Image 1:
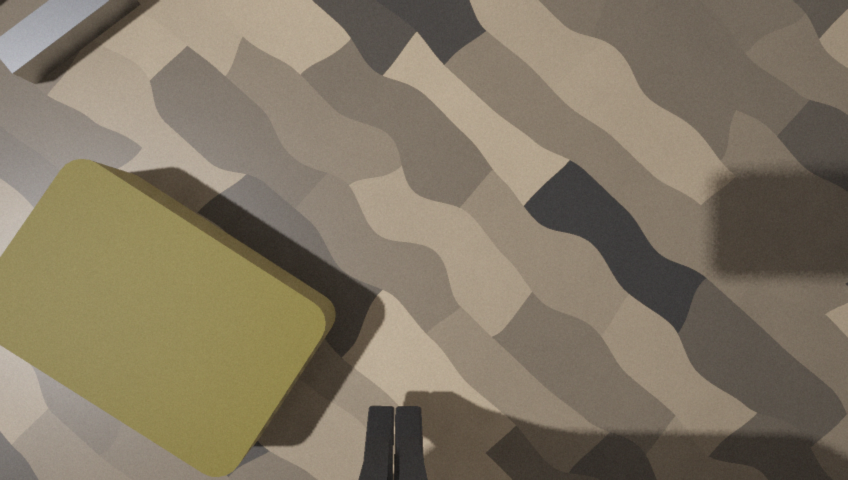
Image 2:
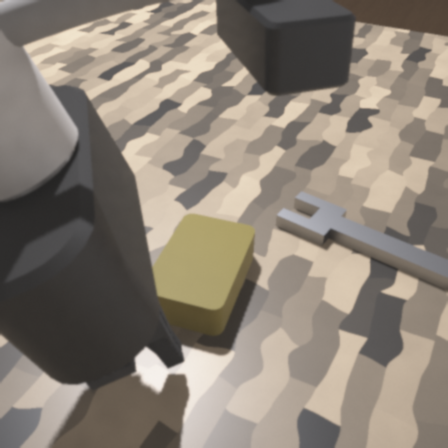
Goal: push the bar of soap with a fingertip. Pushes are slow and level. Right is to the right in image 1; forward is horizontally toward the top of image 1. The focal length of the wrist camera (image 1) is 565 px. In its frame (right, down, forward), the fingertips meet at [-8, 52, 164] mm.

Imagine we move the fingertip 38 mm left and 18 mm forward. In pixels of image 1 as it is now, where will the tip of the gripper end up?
[262, 360]

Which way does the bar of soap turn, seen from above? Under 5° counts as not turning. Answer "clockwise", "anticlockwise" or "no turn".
no turn
